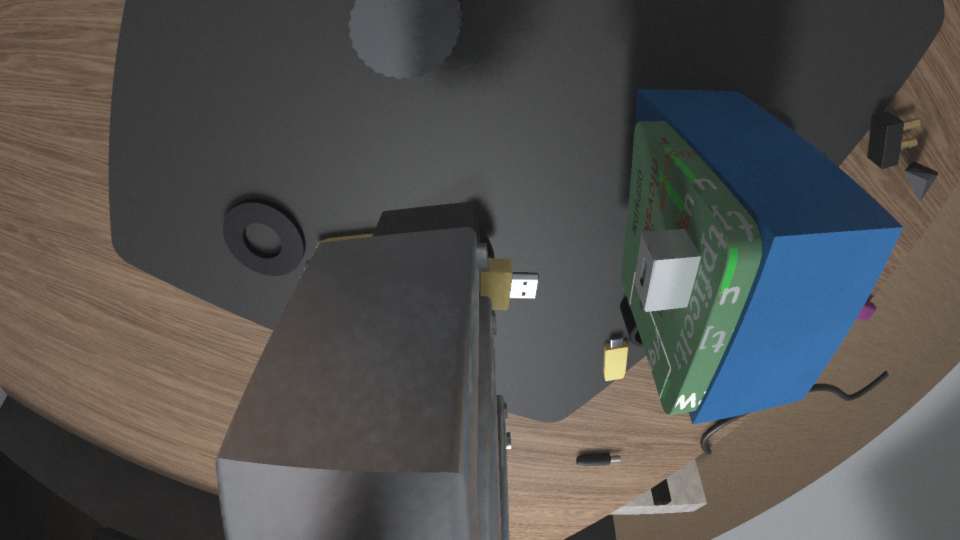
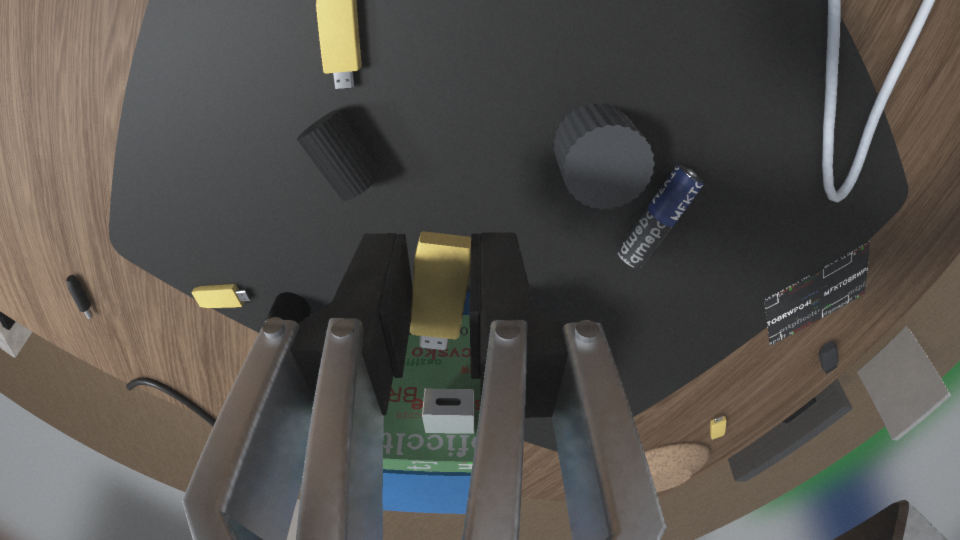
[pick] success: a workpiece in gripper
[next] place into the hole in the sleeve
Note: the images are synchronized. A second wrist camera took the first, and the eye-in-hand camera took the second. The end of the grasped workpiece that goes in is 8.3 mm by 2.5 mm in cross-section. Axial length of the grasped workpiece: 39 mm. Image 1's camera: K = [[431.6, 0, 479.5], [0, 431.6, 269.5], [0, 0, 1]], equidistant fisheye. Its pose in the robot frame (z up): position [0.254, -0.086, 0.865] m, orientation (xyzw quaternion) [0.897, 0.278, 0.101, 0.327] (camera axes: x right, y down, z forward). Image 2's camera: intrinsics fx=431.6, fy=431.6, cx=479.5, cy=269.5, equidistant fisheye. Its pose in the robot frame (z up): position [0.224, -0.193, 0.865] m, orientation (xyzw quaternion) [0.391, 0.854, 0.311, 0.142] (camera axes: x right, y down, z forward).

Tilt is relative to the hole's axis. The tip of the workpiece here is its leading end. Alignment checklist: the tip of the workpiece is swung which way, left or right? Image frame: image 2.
left

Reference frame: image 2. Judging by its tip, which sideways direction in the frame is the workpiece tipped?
Left

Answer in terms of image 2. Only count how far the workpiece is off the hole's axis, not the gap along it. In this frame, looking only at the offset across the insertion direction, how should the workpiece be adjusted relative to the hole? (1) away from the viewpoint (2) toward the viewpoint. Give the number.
2

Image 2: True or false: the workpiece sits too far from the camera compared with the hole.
True

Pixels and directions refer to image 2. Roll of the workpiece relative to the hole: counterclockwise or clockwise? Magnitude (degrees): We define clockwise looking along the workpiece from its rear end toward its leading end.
0°

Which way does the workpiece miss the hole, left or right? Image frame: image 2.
left

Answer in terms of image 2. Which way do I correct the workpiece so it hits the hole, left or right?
right

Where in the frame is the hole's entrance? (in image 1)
(643, 272)

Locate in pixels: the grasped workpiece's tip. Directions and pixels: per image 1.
(536, 285)

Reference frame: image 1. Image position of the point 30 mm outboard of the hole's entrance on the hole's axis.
(528, 282)

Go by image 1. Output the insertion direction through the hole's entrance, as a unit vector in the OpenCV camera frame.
[0.99, -0.09, -0.07]

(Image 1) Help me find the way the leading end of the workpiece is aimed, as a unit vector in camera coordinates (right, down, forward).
[1.00, 0.03, 0.02]

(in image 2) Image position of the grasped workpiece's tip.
(433, 346)

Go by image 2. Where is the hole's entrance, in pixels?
(448, 401)

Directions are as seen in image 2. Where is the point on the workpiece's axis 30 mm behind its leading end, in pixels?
(441, 269)

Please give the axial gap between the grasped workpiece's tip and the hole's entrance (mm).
27.7 mm

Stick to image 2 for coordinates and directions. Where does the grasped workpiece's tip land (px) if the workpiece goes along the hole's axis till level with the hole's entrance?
(439, 396)

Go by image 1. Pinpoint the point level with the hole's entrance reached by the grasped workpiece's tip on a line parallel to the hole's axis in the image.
(639, 276)
